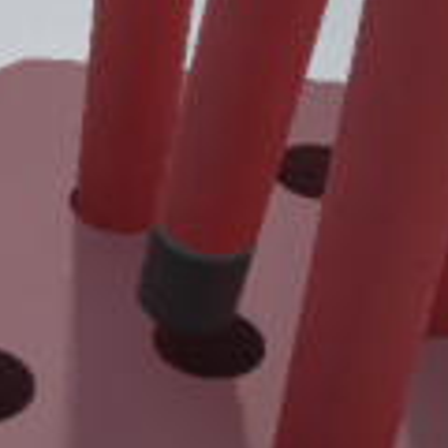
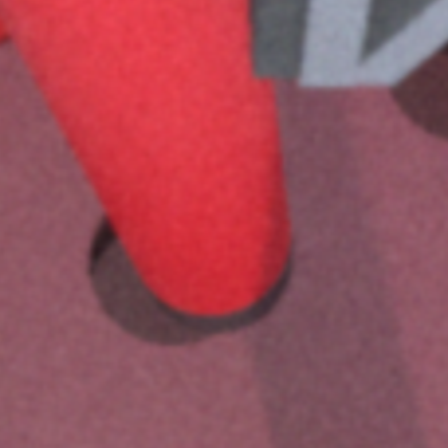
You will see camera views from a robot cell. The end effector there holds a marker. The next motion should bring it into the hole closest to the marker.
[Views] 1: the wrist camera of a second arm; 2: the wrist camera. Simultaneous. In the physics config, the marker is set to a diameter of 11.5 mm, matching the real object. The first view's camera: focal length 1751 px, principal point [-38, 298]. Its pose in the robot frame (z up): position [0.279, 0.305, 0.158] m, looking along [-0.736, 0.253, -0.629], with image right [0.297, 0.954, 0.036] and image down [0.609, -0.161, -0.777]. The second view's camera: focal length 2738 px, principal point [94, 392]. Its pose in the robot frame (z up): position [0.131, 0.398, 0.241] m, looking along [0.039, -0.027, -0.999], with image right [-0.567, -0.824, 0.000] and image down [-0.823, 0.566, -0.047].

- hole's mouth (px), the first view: [208, 341]
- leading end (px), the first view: [185, 305]
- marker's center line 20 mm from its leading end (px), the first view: [221, 167]
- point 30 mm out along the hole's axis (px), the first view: [244, 120]
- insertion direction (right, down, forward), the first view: [-0.04, 0.78, 0.63]
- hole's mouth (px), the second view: [172, 262]
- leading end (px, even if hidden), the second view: [217, 259]
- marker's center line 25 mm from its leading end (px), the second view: [200, 207]
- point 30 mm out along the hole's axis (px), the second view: [185, 219]
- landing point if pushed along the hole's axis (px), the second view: [215, 265]
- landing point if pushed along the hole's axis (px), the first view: [180, 334]
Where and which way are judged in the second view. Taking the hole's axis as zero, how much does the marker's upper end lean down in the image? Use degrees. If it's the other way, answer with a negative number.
-3
